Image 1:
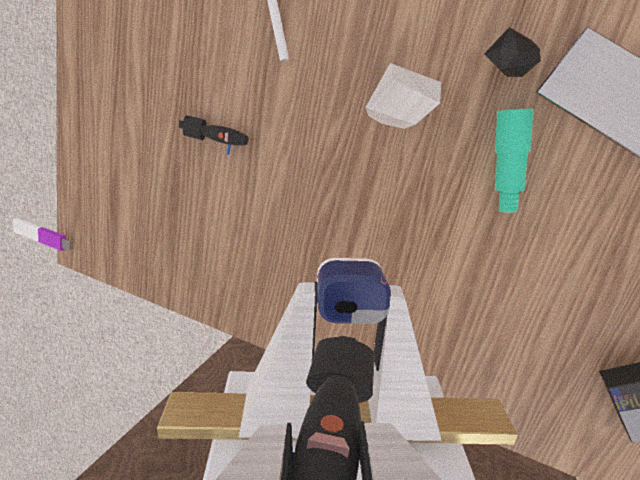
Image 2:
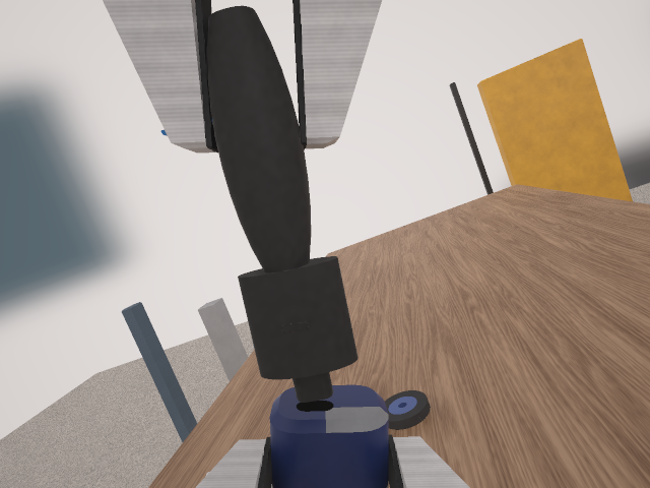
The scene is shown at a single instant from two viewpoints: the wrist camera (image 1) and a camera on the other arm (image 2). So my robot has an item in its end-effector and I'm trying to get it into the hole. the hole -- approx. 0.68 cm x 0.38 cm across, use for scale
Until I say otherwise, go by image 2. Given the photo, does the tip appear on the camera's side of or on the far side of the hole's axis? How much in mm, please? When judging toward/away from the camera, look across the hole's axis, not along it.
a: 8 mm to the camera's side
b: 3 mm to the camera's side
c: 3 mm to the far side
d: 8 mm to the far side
a

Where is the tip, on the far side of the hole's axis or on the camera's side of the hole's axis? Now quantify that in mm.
camera's side, 8 mm

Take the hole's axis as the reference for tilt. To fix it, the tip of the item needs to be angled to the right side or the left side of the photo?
It needs to be angled to the left side.

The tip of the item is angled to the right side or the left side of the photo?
It is angled to the right side.

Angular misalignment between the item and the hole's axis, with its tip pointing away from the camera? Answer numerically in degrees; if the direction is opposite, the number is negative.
-1

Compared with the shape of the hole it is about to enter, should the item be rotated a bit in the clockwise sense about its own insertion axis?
No

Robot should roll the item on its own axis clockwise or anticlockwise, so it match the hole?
anticlockwise

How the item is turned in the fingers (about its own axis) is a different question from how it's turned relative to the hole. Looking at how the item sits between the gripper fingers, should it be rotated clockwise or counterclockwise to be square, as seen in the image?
Counterclockwise

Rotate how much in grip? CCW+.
+8°
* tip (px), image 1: (347, 341)
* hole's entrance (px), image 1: (346, 307)
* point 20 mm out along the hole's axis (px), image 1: (353, 343)
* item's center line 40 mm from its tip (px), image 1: (328, 447)
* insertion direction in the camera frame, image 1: [-0.03, -0.29, 0.96]
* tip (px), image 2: (315, 396)
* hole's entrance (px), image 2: (315, 405)
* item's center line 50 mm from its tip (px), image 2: (246, 79)
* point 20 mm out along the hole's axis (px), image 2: (312, 297)
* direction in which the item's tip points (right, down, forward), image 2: [0.20, 0.97, 0.11]
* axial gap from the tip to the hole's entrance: 6 mm
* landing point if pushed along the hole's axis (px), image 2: (316, 429)
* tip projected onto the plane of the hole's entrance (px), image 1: (345, 331)
